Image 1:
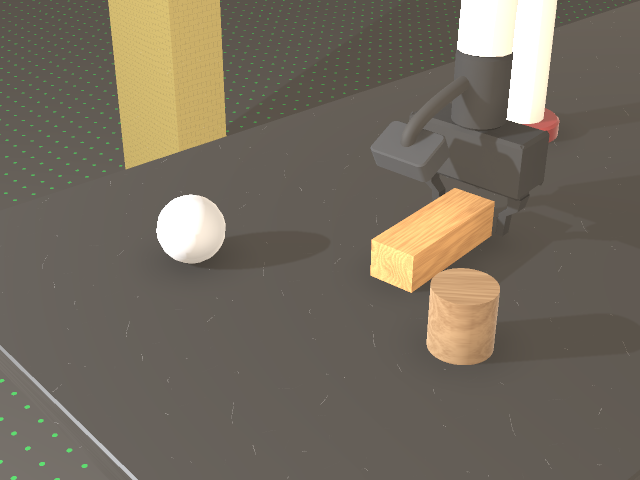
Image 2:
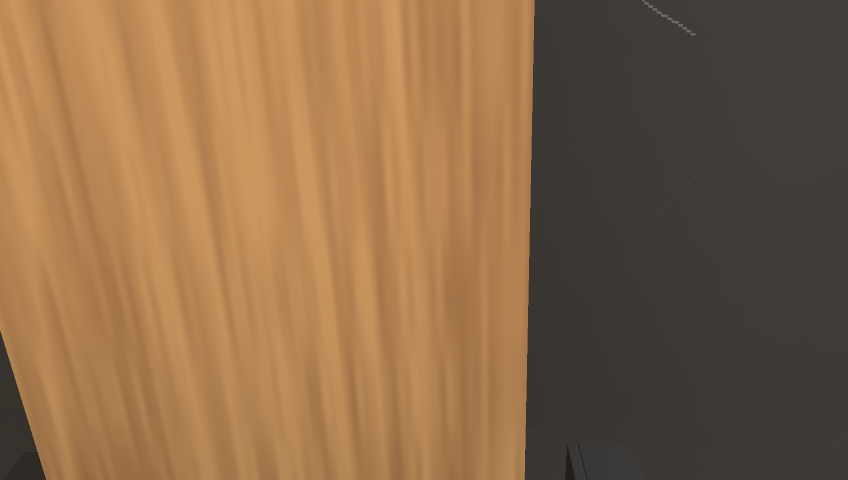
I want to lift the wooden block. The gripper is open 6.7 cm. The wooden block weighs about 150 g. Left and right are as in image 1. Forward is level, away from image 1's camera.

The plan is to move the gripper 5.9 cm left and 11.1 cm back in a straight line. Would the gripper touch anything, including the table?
Yes.
